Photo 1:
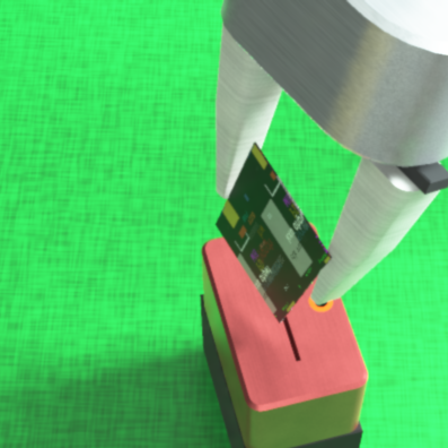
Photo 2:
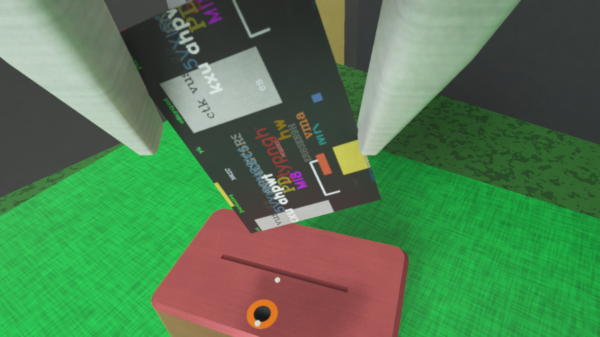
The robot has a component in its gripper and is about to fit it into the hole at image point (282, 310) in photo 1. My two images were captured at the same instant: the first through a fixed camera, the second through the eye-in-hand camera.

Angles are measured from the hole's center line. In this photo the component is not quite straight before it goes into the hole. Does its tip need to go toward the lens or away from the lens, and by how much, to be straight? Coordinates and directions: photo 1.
Toward the lens, 13°
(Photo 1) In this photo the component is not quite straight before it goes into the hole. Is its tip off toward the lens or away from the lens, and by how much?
Away from the lens, 13°
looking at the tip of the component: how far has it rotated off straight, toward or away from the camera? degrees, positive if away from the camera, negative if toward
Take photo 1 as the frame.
+13°
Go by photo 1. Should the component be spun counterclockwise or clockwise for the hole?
Clockwise
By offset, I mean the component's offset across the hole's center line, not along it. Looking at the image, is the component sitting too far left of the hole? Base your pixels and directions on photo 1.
Yes
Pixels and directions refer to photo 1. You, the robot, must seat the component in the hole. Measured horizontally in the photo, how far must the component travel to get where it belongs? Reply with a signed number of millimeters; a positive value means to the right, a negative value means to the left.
+16.4 mm
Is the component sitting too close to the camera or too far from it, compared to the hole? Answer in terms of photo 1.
Too far
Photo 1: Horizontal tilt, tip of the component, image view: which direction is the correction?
Right
